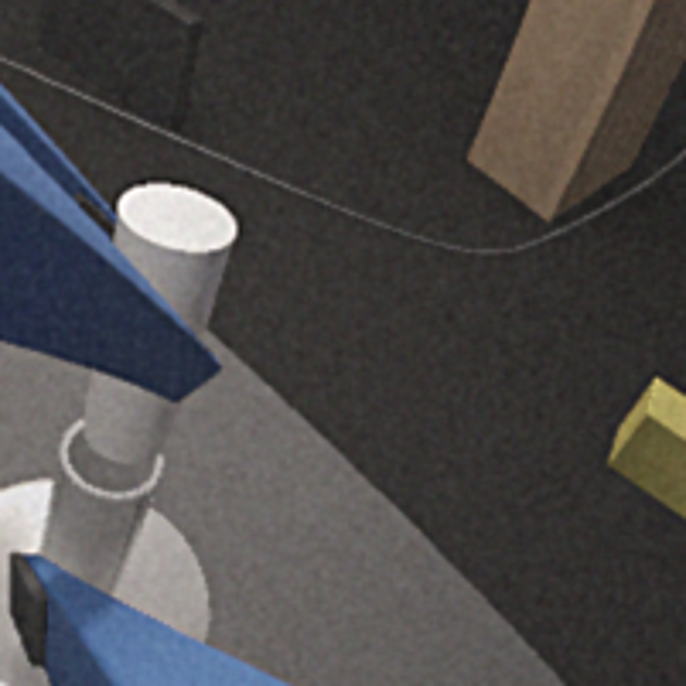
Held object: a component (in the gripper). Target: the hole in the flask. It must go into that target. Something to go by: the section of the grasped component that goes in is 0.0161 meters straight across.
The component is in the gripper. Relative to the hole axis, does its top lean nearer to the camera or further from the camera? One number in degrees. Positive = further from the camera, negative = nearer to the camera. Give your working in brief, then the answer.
Leading end at (125, 433)
30 mm back along its center line: (160, 291)
If it were straight, that would be at (159, 306)
The difference has a component of 16.0 px further from the camera
At about 4.4 px/mm, that's 16.0 / 4.4 = 3.6 mm
Its top leans asin(3.6 / 30) = 7° that way, so its leading end points nearer to the camera
Answer: 7
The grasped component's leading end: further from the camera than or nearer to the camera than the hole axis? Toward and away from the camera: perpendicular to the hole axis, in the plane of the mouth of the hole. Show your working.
Leading end at (125, 433), hole at (112, 455)
Gap along the axis ≈ 10.6 mm
Pushed straight in, it lands at (114, 470)
Its miss has a component of 13.3 px nearer to the camera
Scale that way ≈ 4.35 px/mm
Offset = 13.3 / 4.35 = 3.1 mm
Answer: nearer
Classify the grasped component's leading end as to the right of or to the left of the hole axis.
right
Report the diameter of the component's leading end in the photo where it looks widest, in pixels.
86 px
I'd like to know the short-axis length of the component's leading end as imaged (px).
58 px
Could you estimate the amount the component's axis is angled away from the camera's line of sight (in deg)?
48°
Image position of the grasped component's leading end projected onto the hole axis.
(122, 418)
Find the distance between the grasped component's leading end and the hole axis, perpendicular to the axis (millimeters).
3.2 mm
